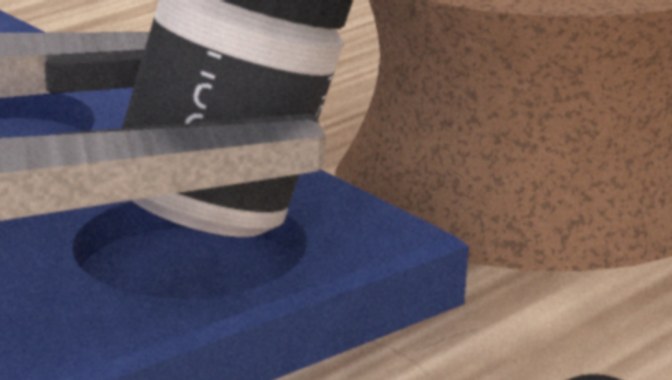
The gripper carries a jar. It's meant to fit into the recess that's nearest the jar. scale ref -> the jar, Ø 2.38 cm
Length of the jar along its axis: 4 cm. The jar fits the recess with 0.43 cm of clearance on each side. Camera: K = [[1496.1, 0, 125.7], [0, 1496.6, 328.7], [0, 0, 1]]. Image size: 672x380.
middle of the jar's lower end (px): (193, 206)
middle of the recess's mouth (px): (189, 241)
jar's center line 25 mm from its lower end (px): (250, 22)
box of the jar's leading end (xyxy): [121, 177, 265, 236]
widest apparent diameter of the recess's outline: 234 px
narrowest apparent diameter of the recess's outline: 105 px
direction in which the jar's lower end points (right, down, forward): [-0.27, 0.89, 0.36]
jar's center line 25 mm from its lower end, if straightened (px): (189, 21)
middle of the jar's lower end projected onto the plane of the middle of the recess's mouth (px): (194, 263)
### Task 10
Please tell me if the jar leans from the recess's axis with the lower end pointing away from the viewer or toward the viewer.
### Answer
toward
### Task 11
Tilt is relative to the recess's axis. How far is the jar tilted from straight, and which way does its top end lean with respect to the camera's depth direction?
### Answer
9 degrees, top end away from the camera
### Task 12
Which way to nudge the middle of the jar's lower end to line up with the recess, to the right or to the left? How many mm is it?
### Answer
left, 1 mm
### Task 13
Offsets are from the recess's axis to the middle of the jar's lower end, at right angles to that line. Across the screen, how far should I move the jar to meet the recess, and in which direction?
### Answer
1 mm to the left
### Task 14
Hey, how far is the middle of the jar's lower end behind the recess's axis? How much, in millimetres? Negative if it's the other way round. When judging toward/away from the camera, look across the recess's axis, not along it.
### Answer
-7
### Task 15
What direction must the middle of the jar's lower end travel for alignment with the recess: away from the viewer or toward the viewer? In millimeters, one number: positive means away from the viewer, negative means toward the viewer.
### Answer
7
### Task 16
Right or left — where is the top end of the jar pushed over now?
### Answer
It is pushed over to the right.
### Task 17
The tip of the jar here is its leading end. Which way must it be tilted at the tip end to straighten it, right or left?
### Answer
right
